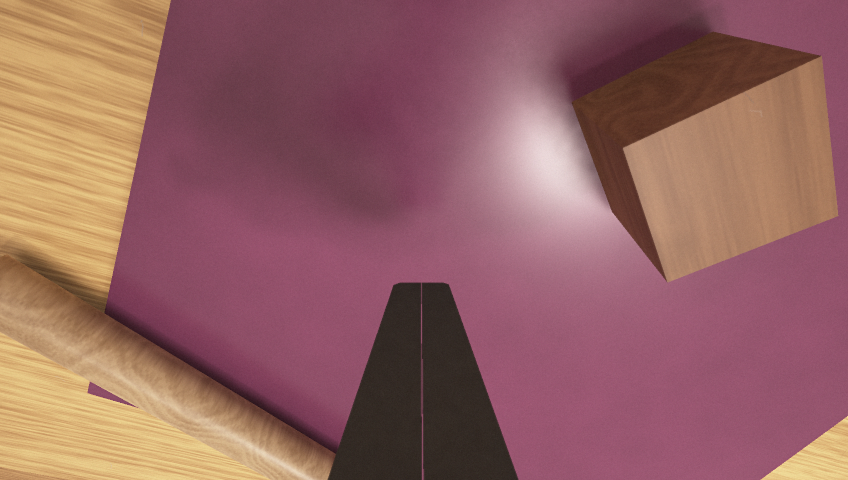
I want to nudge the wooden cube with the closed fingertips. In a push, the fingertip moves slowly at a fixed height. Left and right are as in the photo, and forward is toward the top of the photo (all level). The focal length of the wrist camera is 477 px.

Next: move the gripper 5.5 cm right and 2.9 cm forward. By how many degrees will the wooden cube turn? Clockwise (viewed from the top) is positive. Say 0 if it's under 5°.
0
